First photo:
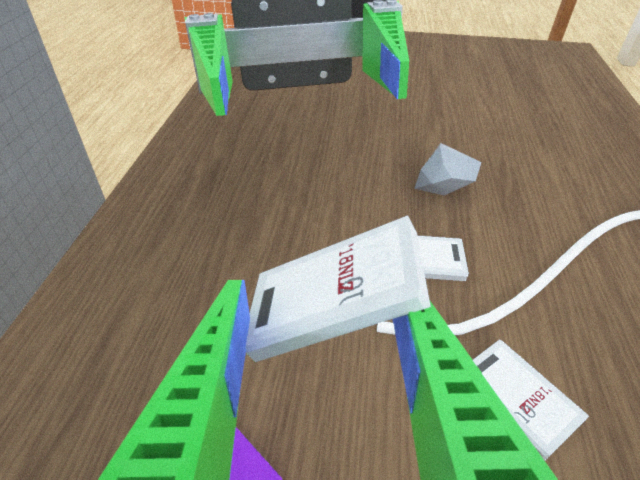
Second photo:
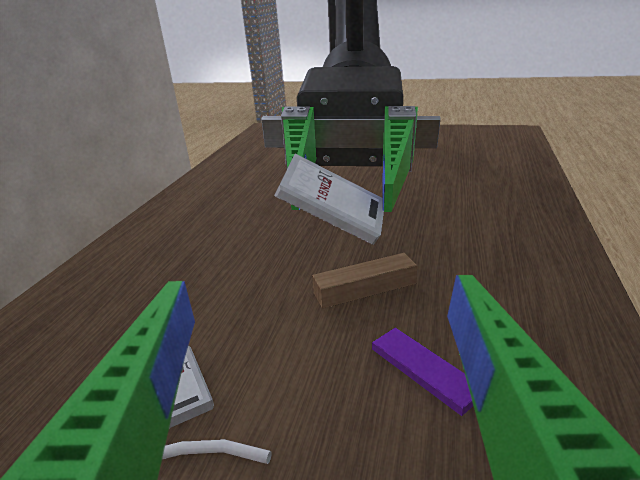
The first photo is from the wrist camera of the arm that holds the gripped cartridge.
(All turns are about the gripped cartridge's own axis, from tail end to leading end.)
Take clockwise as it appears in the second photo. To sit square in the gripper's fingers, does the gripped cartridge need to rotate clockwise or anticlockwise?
anticlockwise
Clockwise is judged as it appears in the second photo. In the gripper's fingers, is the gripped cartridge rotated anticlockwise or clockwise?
clockwise
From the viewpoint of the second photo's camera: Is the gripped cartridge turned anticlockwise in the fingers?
no
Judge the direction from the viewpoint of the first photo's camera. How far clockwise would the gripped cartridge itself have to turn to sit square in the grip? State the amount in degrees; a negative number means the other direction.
28
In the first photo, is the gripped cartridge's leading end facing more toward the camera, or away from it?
away
